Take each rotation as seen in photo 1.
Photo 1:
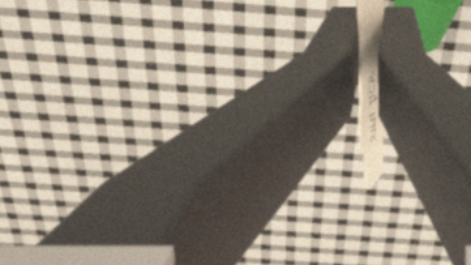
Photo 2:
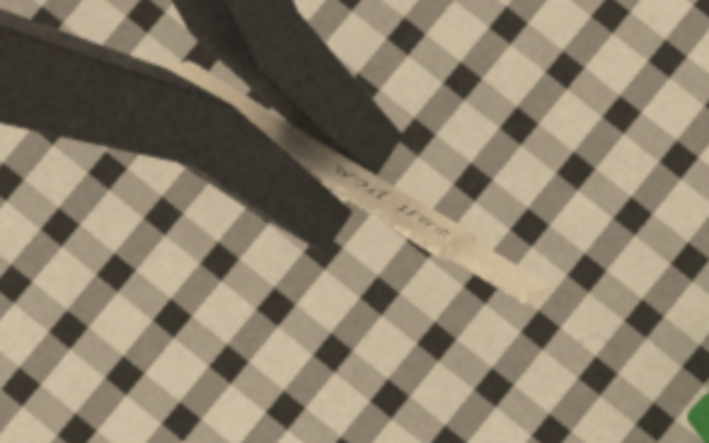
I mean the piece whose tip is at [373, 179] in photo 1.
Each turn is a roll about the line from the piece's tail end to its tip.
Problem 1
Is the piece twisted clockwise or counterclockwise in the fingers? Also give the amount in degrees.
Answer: Clockwise, 26 deg
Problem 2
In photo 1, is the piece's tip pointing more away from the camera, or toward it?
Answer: Away
